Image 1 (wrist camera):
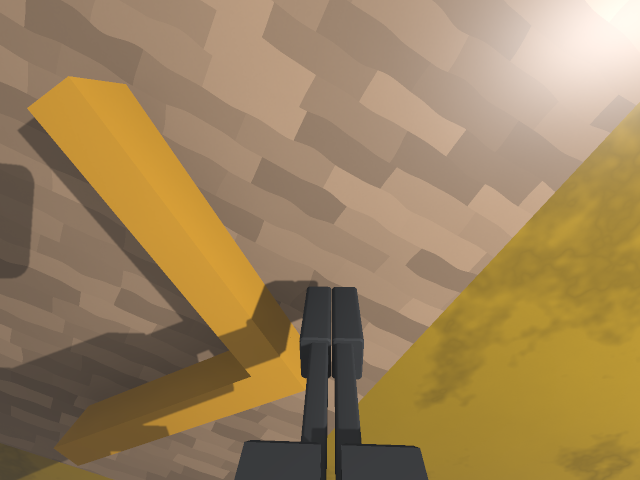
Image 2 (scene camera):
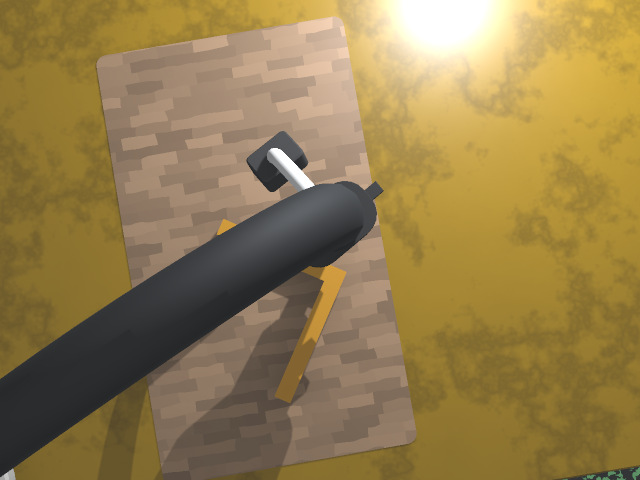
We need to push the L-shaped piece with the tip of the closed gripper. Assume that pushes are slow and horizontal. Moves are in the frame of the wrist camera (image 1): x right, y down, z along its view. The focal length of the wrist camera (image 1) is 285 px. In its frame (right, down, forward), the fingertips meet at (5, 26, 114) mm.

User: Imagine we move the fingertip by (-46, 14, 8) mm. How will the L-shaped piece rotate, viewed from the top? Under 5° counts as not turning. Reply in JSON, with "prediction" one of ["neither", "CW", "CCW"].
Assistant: {"prediction": "neither"}

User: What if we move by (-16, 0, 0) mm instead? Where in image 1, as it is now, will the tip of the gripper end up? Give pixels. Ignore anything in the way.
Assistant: (292, 304)

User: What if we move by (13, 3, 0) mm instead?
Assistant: (362, 312)

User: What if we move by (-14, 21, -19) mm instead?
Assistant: (292, 381)
